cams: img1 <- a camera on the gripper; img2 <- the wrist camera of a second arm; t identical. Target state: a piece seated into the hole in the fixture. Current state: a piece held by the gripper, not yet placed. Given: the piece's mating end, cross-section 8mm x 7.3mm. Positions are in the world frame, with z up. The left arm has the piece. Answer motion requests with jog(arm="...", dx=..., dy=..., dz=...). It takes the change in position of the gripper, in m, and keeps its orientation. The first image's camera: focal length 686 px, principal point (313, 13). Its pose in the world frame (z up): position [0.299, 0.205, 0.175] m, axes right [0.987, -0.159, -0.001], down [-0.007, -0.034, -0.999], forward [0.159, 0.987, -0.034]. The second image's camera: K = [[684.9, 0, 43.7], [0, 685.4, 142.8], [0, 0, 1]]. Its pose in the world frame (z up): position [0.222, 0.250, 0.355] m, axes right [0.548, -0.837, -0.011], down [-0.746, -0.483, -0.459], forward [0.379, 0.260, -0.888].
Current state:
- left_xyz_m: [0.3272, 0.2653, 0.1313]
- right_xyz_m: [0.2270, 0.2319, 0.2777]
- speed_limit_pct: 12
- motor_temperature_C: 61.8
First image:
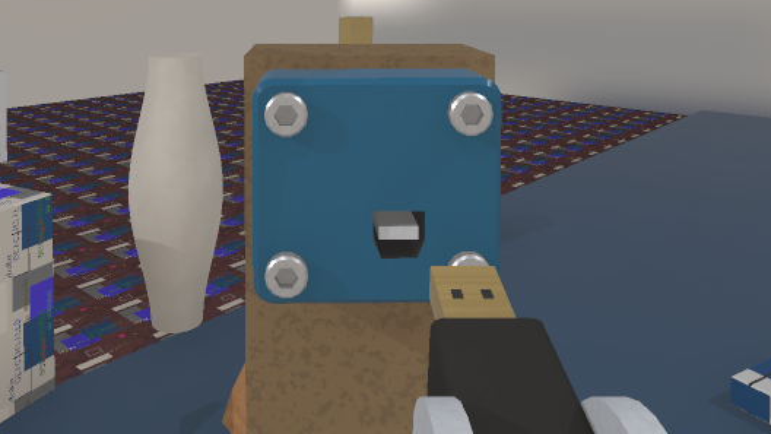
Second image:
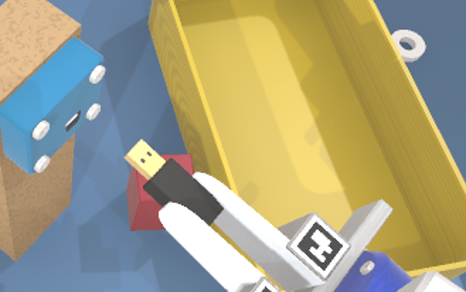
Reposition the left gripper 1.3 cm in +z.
jog(arm="left", dx=0.0000, dy=0.0000, dz=0.0130)
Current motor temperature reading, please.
61.8 C
